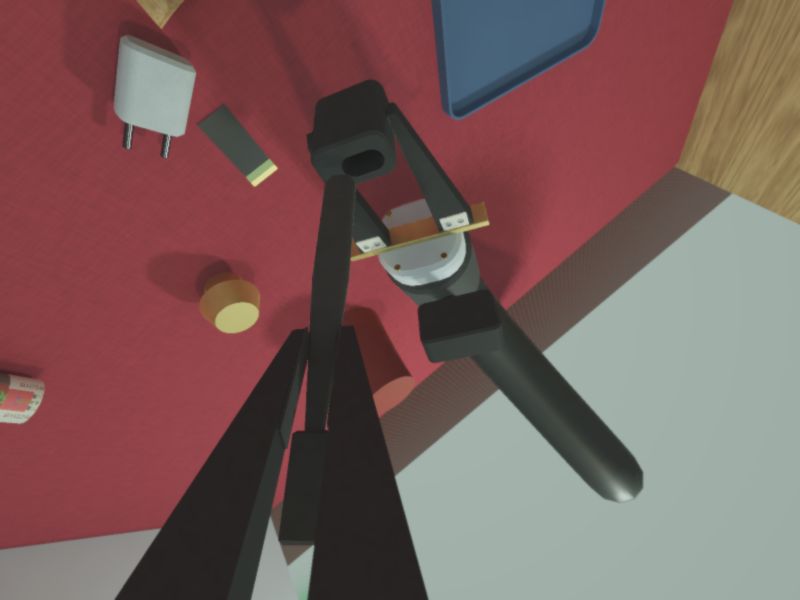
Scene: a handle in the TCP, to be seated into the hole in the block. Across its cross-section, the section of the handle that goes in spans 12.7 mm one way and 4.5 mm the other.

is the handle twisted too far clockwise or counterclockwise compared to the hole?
clockwise
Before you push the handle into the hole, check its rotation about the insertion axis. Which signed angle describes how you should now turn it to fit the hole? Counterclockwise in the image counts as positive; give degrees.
+16°
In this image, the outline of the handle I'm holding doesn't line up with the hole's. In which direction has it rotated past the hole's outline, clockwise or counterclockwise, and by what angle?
Clockwise, 16°.
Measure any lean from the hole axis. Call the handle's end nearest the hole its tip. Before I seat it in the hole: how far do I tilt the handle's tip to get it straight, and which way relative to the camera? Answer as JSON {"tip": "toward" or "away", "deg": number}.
{"tip": "away", "deg": 2}
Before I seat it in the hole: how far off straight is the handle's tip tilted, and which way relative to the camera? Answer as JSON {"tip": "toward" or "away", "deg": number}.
{"tip": "toward", "deg": 2}
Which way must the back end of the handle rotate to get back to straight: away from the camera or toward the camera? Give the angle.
Toward the camera, 2°
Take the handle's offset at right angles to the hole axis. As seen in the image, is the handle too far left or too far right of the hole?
Too far left
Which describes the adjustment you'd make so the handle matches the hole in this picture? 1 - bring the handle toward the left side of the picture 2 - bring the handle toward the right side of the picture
2
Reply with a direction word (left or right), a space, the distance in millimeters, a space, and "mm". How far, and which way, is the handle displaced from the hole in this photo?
left 8.8 mm
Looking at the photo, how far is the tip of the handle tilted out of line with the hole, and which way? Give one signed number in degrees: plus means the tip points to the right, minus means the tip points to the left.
3°
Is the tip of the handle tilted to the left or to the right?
The tip is tilted to the right.
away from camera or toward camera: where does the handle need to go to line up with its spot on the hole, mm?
toward camera, 1.4 mm
